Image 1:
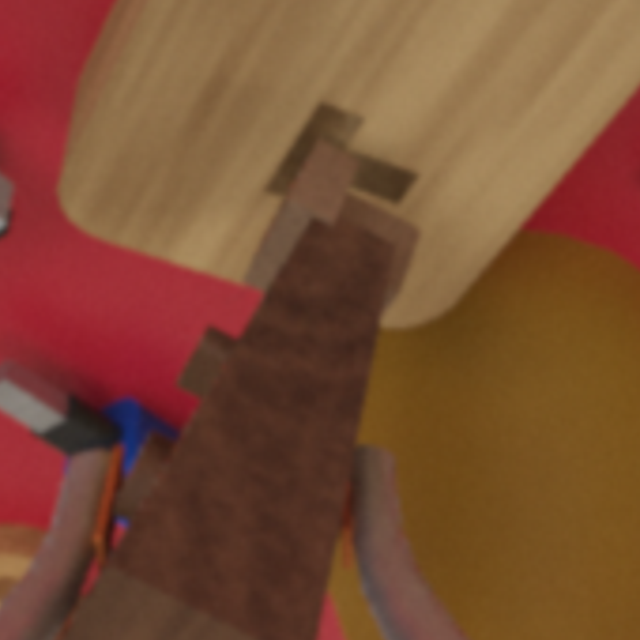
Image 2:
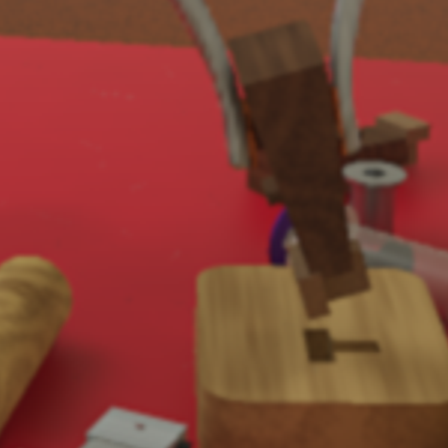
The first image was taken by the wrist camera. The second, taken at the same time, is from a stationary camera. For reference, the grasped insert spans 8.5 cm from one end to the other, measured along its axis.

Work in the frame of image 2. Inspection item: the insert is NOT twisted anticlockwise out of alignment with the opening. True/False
False
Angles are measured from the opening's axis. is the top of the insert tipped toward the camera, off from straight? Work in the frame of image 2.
yes
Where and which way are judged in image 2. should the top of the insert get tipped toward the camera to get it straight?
no
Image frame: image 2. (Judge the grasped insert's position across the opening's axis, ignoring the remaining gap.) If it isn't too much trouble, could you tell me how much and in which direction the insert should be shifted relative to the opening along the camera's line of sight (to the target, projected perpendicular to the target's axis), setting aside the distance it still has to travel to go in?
4.3 mm toward the camera
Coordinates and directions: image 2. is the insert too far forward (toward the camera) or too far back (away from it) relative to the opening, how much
too far back, 4.3 mm
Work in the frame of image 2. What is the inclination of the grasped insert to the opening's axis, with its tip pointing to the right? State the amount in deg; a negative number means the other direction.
15.1
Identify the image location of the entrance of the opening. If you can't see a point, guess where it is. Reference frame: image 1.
[350, 169]
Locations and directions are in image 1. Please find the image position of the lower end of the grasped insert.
[354, 210]
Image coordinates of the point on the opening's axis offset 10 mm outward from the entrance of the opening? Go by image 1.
[352, 210]
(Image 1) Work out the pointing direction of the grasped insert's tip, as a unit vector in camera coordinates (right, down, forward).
[0.29, -0.65, 0.70]
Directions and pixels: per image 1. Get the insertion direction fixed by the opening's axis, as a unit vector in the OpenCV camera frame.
[0.00, -0.71, 0.71]
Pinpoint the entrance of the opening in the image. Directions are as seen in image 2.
[342, 345]
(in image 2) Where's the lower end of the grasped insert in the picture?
[336, 294]
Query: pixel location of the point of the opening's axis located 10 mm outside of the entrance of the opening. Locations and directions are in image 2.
[344, 316]
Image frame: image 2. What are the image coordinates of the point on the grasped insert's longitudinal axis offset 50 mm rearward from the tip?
[300, 154]
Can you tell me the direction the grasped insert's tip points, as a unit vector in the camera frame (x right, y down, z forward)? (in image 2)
[0.24, 0.92, 0.32]
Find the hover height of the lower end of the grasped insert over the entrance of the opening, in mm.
15.2 mm
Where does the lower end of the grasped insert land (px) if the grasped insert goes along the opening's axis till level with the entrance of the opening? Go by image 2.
[333, 338]
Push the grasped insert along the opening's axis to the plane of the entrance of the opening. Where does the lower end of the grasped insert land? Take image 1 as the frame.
[352, 147]
